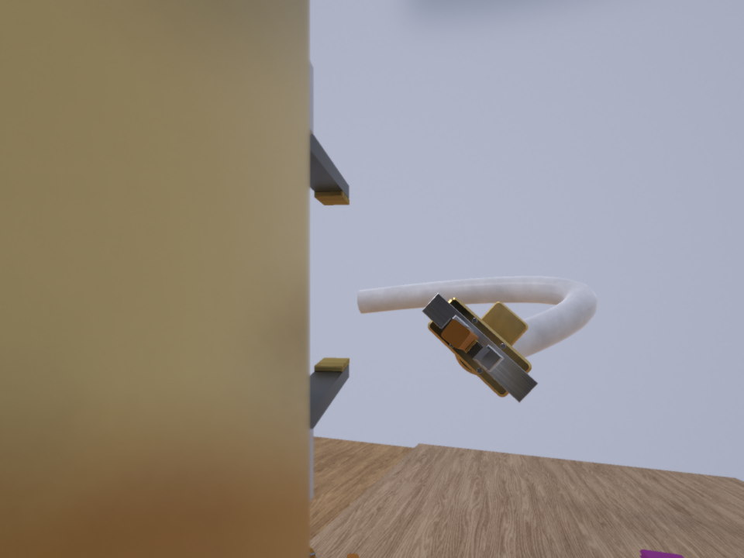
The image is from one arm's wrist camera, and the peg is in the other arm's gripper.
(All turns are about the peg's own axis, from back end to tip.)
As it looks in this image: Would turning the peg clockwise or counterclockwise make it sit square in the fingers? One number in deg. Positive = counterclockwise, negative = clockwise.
-5

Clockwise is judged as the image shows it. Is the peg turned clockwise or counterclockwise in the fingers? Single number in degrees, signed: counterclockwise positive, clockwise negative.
5

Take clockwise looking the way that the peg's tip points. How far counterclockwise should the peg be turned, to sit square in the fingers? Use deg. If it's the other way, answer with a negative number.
5
